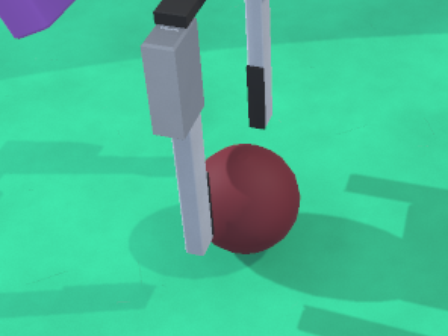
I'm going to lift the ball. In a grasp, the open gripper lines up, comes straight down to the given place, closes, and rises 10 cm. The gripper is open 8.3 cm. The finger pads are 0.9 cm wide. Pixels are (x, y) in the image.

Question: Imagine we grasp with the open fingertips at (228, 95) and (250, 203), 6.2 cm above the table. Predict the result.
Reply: The fingers miss it, and close on air.
